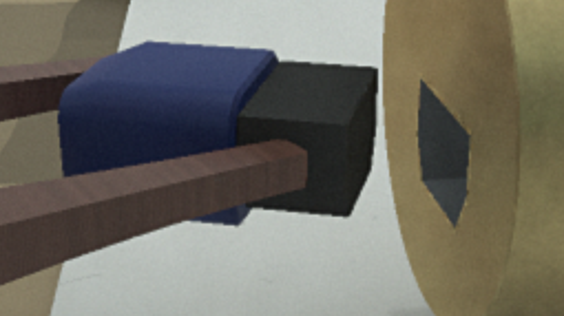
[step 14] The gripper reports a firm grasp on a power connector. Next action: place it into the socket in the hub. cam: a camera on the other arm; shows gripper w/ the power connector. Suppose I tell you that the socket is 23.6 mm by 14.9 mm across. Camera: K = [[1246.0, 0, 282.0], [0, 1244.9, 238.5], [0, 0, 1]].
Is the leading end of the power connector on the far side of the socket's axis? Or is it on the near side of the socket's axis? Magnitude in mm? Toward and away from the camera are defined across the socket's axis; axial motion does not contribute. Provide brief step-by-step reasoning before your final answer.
Tip at (362, 144), socket at (441, 155)
Gap along the axis ≈ 12.0 mm
Pushed straight in, it lands at (447, 139)
Its miss has a component of 7.8 px to the near side
Scale that way ≈ 2.12 px/mm
Offset = 7.8 / 2.12 = 3.7 mm
Final answer: near side, 3.7 mm
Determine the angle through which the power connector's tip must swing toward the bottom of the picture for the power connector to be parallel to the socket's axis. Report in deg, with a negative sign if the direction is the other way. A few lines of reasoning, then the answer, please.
Tip at (362, 144)
30 mm back along its center line: (152, 127)
If it were straight, that would be at (140, 159)
The difference has a component of 33.5 px toward the top of the picture
At about 7.37 px/mm, that's 33.5 / 7.37 = 4.5 mm
Its tail end leans asin(4.5 / 30) = 9° that way, so its tip points toward the bottom of the picture
Final answer: -9
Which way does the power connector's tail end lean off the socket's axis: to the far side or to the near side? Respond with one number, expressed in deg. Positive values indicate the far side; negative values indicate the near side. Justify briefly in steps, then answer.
If it were straight, the power connector would be seen about 77° from end-on
It's seen about 99° from end-on
Its tail end leans 99 - 77 = 22° to the far side, so its tip points to the near side
Final answer: +22
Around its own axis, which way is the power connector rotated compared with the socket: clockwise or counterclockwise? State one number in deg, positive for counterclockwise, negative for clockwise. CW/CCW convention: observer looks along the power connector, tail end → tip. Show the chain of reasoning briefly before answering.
Across its tip, its midline runs from (361, 193) to (363, 94)
Matched to the socket, that would run from (361, 193) to (363, 94)
So it's rolled about 0°
Final answer: 0
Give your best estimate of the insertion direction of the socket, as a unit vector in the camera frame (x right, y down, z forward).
[0.98, -0.08, 0.16]
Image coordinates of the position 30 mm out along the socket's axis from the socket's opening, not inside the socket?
(228, 170)
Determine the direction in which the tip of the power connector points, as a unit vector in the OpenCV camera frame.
[0.97, 0.10, -0.22]
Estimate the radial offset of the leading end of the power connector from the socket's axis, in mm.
4.3 mm
